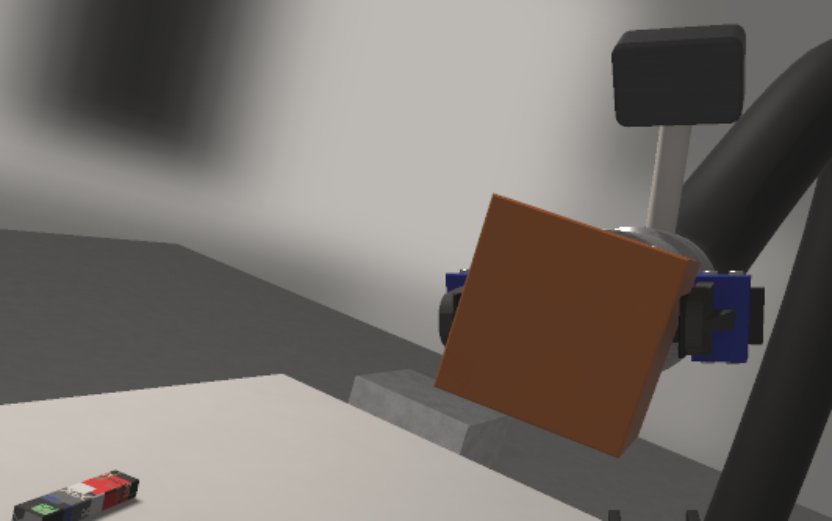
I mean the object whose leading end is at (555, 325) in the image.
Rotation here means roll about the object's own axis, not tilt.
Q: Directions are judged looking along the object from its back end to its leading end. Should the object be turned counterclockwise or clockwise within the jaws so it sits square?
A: Clockwise

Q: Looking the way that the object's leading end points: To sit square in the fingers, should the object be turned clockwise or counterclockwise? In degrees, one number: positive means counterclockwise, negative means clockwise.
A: -18
